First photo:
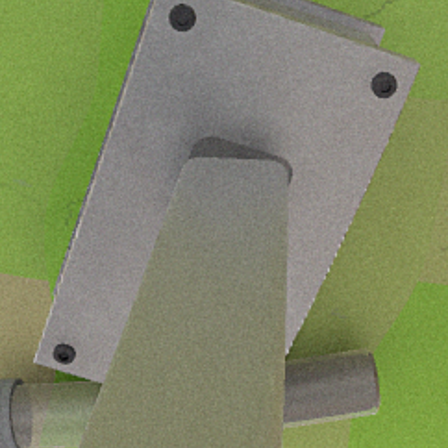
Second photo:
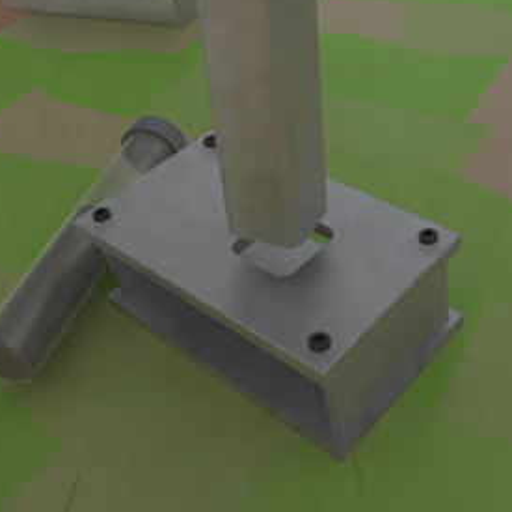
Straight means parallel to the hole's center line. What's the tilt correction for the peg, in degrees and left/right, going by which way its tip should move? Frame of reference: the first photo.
7° left
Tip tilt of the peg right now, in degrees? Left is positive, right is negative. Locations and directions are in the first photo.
-7°
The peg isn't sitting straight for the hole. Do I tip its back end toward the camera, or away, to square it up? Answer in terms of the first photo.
Away
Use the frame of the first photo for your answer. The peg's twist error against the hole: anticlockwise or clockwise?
The twist error is anticlockwise.
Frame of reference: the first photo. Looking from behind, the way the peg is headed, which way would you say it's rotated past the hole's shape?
Counterclockwise.
